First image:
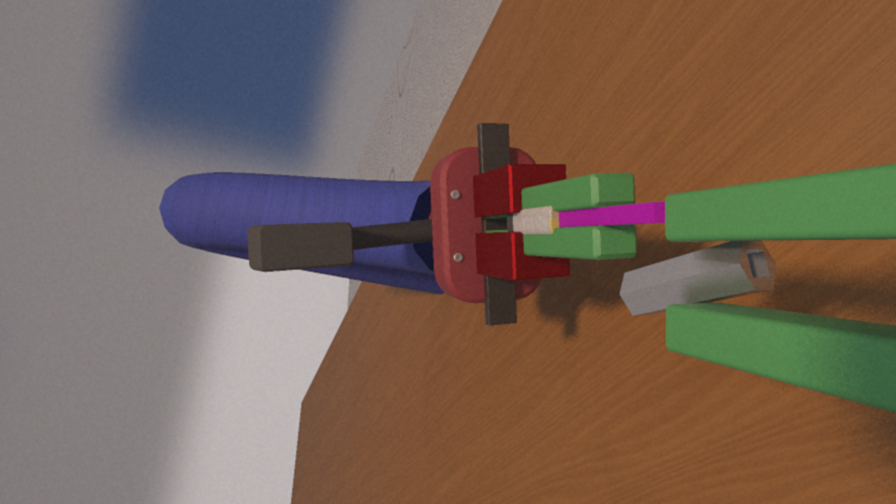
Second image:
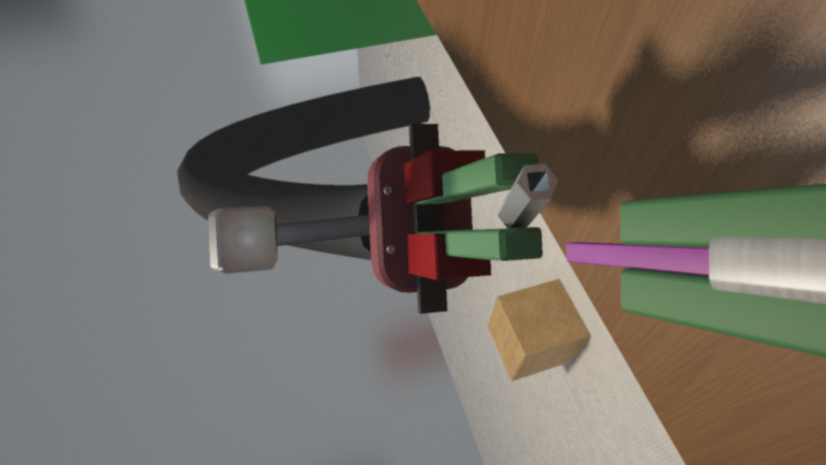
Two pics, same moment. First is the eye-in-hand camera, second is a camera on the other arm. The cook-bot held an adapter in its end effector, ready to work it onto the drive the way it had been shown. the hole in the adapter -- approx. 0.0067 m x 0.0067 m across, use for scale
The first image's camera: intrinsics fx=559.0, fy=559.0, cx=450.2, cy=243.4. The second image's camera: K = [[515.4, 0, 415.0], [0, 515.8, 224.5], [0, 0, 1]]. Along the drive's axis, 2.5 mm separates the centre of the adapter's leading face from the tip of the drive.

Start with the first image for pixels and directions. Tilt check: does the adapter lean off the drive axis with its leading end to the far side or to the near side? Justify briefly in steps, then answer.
If it were straight, the adapter would be seen about 35° from end-on
It's seen about 49° from end-on
Its tail end leans 49 - 35 = 14° to the far side, so its leading end points to the near side
Answer: Near side

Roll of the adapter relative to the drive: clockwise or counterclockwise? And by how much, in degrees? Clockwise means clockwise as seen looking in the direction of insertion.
3° clockwise

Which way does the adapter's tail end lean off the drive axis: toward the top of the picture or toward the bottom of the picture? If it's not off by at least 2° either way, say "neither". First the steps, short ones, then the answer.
Leading end at [636, 294]
30 mm back along its center line: [729, 270]
If it were straight, that would be at [712, 305]
The difference has a component of 35.0 px toward the top of the picture
At about 4.15 px/mm, that's 35.0 / 4.15 = 8.4 mm
Its tail end leans asin(8.4 / 30) = 16° that way, so its leading end points toward the bottom of the picture
Answer: Up

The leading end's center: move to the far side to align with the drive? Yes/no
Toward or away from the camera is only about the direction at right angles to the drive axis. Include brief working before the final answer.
The first image: leading end at [636, 294], drive at [663, 212]
The second image: leading end at [538, 181], drive at [575, 251]
Let g be the gap along the axis, d the offset away from the first image's camera, and s the offset downward in the first image
s ≈ 24.3 mm
In the first image it looks -8.5 mm out along the axis: 0.61 g + 0.79 d - 0.09 s = -8.5
In the second image it looks 12.9 mm out along the axis: 0.54 g - 0.83 d + 0.13 s = 12.9
Solving: g = 2.6 mm, d = -10.0 mm
Answer: Yes
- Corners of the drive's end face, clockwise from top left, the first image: [653, 201], [671, 201], [672, 222], [654, 223]
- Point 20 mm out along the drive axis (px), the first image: [712, 208]
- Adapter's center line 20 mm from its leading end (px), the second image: [524, 200]
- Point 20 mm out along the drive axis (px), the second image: [544, 249]
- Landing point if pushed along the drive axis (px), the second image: [542, 180]
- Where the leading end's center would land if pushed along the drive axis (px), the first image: [631, 293]
